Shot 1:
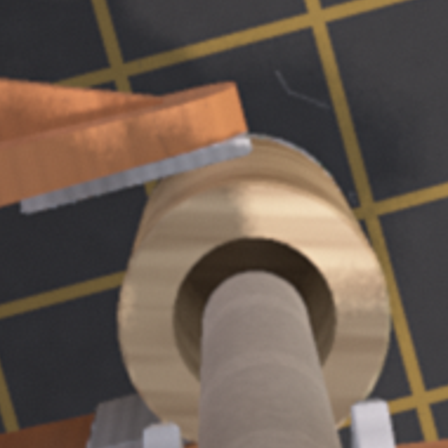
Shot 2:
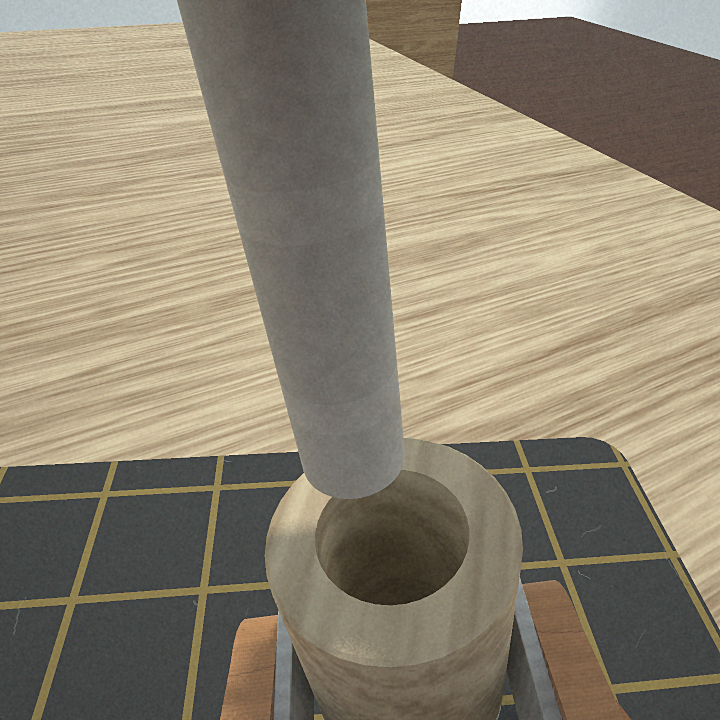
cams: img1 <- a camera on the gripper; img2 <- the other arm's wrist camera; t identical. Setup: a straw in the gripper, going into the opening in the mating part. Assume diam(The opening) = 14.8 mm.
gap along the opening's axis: 11 mm
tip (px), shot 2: [353, 456]
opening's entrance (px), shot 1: [254, 319]
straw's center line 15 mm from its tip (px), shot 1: [261, 382]
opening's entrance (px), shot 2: [391, 530]
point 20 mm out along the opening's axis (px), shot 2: [371, 374]
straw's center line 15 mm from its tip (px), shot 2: [327, 309]
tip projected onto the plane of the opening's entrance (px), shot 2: [366, 530]
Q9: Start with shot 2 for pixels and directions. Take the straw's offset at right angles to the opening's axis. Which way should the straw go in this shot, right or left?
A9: It should go right.
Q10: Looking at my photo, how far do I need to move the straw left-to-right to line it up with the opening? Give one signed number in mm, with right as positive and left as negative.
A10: +2 mm
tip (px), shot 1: [255, 325]
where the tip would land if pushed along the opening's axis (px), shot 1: [251, 292]
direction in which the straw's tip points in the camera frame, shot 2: [0.09, 0.76, 0.65]
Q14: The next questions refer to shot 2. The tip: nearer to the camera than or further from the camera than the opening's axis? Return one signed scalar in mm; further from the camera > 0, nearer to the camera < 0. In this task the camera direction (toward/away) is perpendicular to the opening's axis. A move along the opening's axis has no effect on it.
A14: 0
